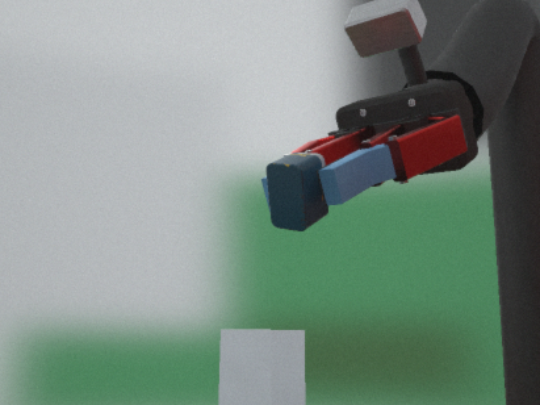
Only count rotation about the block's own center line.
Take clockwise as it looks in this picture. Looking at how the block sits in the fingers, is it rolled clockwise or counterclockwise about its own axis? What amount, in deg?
Clockwise, 12°
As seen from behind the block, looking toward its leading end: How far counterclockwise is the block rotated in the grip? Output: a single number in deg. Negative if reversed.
12
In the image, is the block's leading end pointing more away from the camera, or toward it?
Toward
